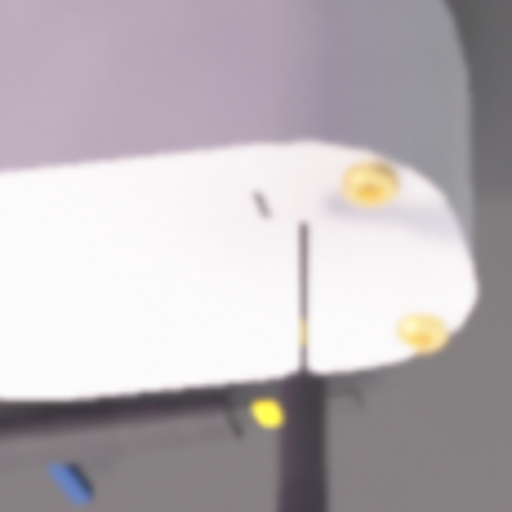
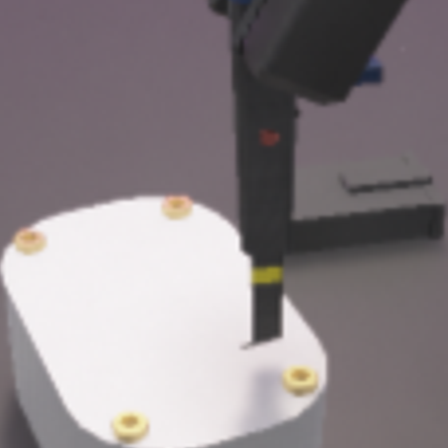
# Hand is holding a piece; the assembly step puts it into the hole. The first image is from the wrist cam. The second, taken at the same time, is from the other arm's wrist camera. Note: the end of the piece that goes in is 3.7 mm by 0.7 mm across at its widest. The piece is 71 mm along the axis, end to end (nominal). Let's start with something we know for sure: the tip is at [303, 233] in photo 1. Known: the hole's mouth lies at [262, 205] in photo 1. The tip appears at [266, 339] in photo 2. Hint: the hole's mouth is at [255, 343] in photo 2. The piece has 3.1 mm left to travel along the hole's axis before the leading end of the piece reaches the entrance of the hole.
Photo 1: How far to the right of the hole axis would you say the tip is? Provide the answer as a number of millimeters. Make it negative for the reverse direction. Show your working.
Tip at [303, 233], hole at [262, 205]
Gap along the axis ≈ 3.1 mm
Pushed straight in, it lands at [304, 200]
Its miss has a component of 41.9 px right
Scale that way ≈ 13.1 px/mm
Offset = 41.9 / 13.1 = 3.2 mm
Answer: +3.2
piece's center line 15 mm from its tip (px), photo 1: [303, 404]
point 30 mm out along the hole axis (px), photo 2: [259, 128]
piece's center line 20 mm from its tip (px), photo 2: [265, 199]
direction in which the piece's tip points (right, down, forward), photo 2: [0.05, 0.73, 0.68]
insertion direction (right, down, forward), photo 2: [0.03, 0.75, 0.66]
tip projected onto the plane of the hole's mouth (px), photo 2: [265, 359]
